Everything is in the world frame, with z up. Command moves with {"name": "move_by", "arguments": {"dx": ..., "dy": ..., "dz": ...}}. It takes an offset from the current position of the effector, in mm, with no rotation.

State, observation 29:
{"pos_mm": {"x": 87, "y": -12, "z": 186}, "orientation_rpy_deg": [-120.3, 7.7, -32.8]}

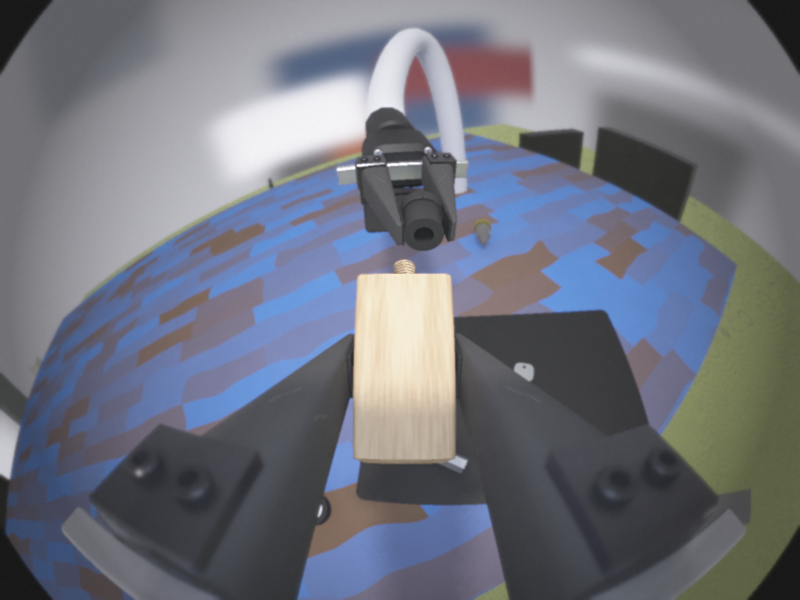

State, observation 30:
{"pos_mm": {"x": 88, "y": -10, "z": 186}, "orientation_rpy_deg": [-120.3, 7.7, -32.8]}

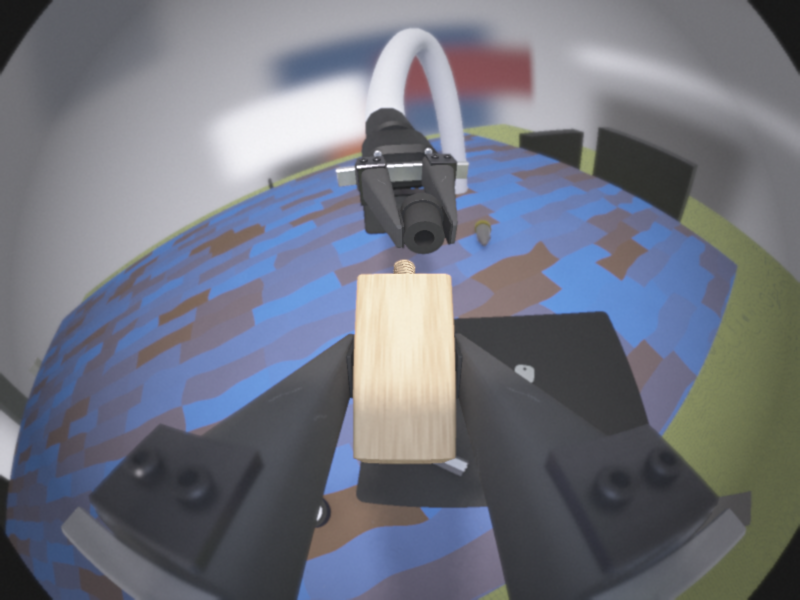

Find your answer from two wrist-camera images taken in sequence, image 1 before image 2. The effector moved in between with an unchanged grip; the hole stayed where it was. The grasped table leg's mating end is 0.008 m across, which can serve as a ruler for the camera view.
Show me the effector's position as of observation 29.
{"x": 87, "y": -12, "z": 186}
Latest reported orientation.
[-120.3, 7.7, -32.8]
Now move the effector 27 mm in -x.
{"name": "move_by", "arguments": {"dx": -27, "dy": 0, "dz": 0}}
